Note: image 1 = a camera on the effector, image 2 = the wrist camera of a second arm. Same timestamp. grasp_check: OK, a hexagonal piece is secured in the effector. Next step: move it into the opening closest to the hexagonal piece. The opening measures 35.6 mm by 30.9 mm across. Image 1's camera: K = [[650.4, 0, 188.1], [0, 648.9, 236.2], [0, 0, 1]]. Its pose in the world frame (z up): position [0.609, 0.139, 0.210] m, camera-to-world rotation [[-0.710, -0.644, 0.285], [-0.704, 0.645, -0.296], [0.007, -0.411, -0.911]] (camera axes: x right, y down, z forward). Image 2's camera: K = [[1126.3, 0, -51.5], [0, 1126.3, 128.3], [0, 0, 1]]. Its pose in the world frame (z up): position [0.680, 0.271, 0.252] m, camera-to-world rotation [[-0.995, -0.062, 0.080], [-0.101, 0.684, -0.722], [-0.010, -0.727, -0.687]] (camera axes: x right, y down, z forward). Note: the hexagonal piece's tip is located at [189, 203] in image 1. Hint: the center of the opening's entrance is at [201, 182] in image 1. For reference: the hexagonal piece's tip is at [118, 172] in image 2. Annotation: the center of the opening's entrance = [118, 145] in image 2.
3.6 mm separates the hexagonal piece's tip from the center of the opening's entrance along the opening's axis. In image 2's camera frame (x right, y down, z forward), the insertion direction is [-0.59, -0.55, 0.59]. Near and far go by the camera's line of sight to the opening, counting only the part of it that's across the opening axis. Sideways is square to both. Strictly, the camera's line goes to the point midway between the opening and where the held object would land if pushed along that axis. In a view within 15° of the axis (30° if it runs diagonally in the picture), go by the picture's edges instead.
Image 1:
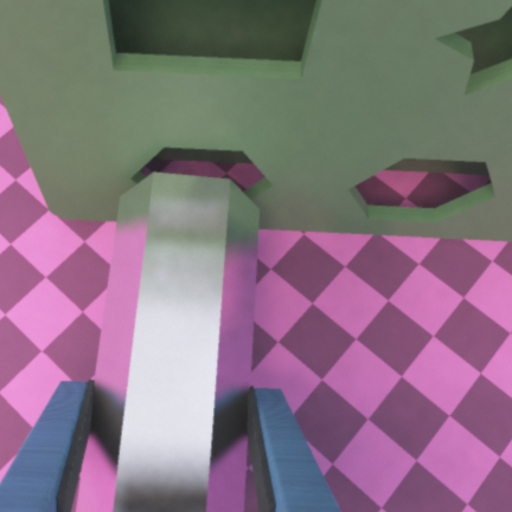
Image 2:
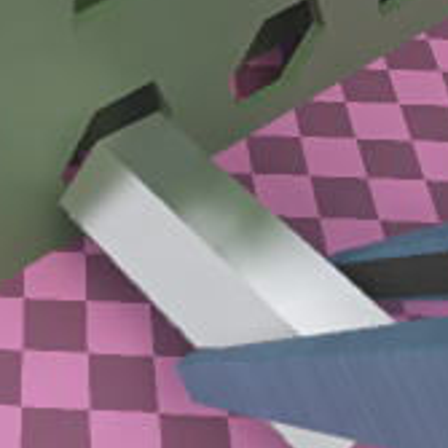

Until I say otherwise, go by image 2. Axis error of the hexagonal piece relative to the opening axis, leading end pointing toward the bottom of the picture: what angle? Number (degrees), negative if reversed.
-3
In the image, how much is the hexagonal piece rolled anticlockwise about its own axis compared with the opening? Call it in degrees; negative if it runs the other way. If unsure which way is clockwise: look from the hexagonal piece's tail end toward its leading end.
-1
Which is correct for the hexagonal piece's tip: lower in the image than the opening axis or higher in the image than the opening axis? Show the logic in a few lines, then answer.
Leading end at [118, 172], opening at [118, 145]
Gap along the axis ≈ 3.6 mm
Pushed straight in, it lands at [108, 163]
Its miss has a component of 20.8 px toward the bottom of the picture
Scale that way ≈ 4.28 px/mm
Offset = 20.8 / 4.28 = 4.9 mm
So: Lower
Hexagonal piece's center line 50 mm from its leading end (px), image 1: [170, 405]
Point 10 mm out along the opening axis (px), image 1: [199, 218]
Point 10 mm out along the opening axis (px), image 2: [148, 169]
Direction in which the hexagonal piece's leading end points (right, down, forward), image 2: [-0.56, -0.60, 0.57]
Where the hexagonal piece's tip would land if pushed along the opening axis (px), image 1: [190, 190]
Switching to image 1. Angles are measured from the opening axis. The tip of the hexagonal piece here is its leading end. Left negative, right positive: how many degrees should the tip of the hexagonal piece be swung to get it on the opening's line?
-2°
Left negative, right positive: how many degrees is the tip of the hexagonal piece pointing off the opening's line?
2°
